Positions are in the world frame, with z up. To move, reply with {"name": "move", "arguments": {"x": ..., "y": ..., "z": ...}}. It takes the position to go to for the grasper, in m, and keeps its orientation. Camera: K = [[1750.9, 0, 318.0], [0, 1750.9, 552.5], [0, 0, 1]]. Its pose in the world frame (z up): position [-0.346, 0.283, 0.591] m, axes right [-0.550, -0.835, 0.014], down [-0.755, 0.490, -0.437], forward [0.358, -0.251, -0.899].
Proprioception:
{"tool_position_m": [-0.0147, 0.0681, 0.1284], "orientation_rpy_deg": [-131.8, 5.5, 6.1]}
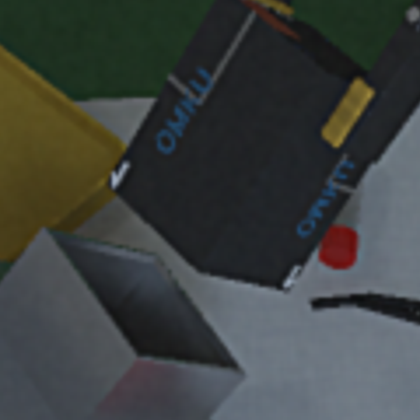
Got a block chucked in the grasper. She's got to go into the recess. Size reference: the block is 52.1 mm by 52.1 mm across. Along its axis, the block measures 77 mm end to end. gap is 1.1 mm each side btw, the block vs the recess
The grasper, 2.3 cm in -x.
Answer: {"name": "move", "arguments": {"x": -0.0377, "y": 0.0681, "z": 0.1284}}
